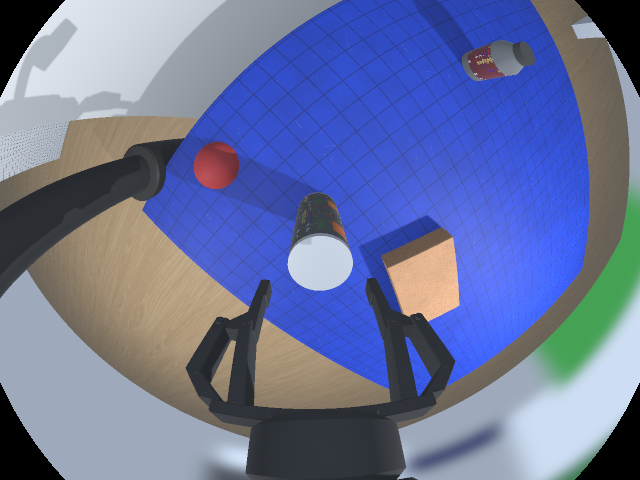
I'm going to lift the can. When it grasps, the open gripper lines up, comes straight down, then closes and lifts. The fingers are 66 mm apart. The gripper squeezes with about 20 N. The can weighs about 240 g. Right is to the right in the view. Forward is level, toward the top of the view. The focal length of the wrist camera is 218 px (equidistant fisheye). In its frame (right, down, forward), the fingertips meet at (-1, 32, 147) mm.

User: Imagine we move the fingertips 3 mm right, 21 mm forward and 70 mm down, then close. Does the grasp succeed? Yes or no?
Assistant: No

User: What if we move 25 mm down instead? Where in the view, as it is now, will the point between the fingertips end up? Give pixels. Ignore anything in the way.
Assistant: (318, 266)

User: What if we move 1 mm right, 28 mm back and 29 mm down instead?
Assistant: (319, 290)

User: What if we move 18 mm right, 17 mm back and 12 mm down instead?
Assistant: (341, 292)

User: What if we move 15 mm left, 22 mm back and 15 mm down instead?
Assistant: (299, 296)

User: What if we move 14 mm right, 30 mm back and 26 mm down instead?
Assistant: (334, 293)

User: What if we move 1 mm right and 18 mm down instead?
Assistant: (319, 271)

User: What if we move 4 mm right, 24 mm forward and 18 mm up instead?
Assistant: (326, 273)

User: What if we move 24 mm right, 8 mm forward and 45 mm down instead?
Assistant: (346, 244)
